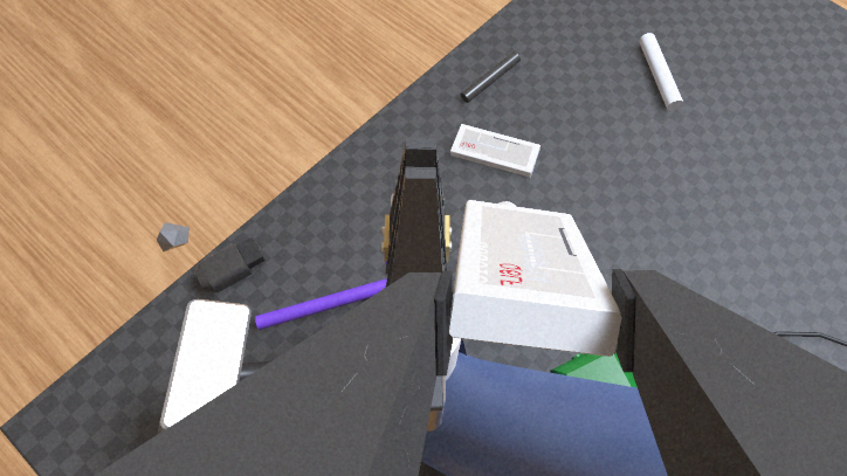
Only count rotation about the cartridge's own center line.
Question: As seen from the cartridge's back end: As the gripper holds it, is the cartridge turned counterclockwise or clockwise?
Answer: Clockwise
